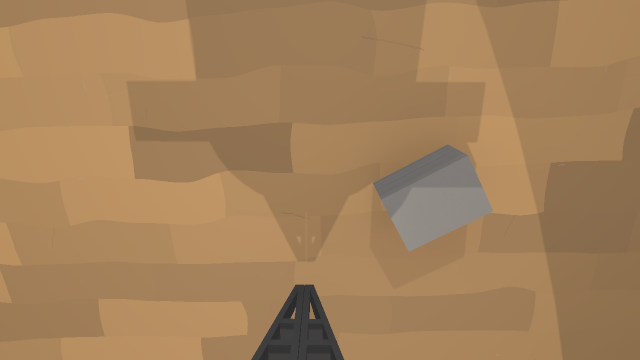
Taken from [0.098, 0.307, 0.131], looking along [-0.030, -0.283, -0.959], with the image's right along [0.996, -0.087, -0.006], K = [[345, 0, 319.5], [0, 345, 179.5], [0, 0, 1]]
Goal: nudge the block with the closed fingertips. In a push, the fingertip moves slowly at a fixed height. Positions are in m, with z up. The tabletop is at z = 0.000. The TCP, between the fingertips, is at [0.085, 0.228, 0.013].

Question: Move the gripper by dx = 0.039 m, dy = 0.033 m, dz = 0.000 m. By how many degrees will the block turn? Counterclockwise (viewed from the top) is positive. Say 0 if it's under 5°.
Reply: -14
